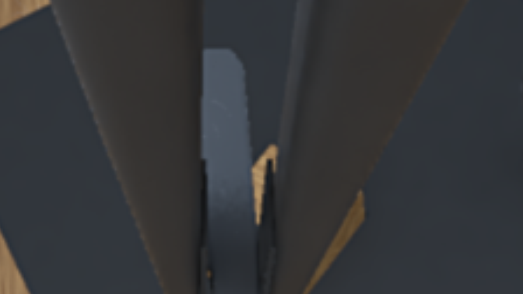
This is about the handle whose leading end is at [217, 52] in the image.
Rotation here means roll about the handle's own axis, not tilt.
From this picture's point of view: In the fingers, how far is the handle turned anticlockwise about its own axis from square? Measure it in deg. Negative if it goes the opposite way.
-3
